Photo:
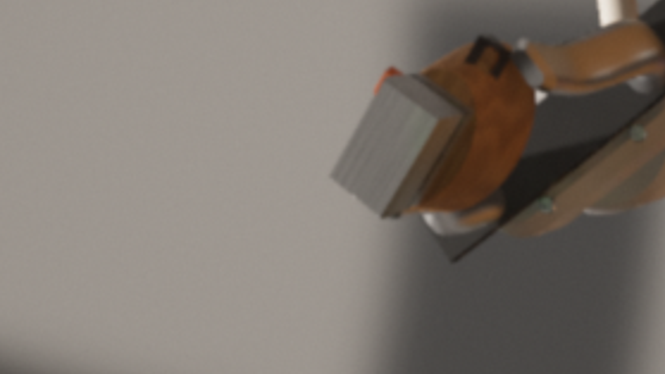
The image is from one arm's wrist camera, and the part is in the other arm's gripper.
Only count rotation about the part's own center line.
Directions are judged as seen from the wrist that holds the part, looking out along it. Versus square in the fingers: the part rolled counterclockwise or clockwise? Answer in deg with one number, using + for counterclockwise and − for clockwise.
-18

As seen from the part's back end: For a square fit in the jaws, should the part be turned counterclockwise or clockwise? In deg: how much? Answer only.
counterclockwise, 18°

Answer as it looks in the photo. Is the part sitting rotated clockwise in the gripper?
no
